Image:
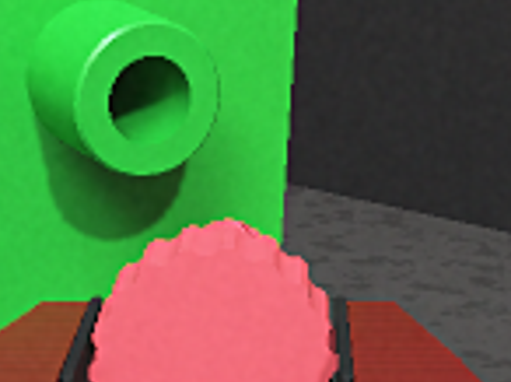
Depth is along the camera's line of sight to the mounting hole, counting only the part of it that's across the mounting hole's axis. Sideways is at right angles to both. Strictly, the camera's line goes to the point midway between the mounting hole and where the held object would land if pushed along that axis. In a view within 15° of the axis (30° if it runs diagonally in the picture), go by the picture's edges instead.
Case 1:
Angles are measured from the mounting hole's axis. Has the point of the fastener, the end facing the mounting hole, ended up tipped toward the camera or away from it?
Away from it

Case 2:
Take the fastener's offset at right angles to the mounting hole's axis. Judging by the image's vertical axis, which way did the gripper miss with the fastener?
Down

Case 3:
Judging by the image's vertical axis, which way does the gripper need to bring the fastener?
Up
